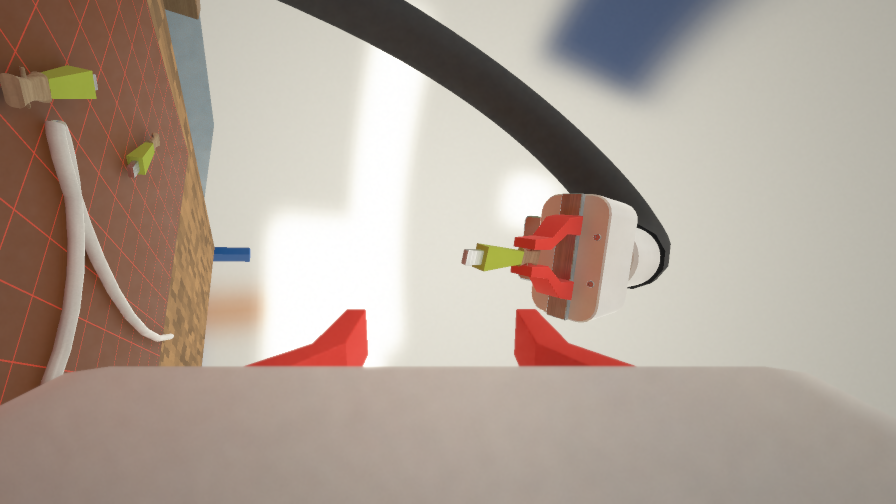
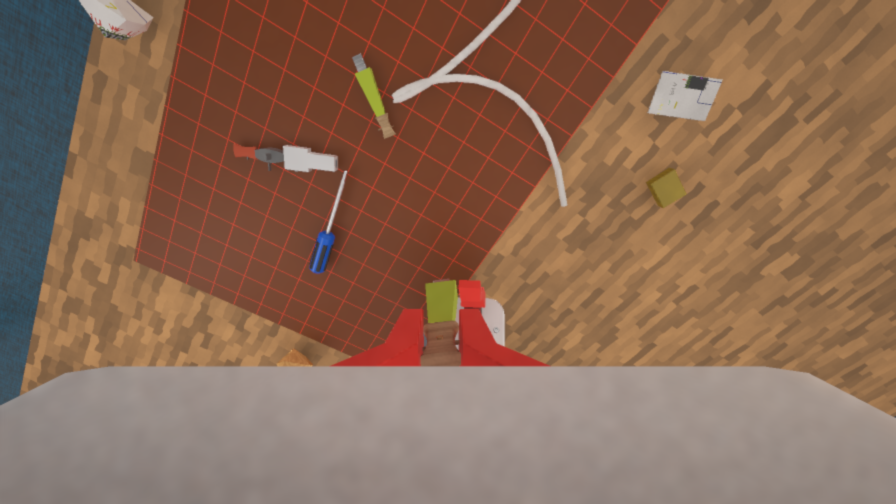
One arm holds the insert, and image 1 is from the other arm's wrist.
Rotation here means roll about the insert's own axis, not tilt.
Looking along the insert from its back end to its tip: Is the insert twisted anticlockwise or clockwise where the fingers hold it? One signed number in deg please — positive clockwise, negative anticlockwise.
-7
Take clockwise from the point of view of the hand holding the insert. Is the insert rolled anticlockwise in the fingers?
Yes
